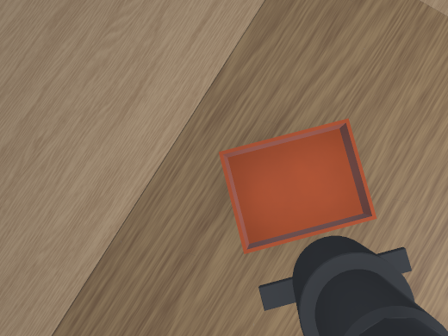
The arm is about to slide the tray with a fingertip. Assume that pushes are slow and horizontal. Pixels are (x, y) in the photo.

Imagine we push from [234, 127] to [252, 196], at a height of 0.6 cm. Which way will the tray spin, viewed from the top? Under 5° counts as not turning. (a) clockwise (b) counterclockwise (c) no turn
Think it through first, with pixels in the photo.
In the photo, it goes mostly down.
The center of mass is at [295, 185].
The push's line passes left of the center of mass.
Pushing down, left of the center of mass, turns it counterclockwise.
Answer: b
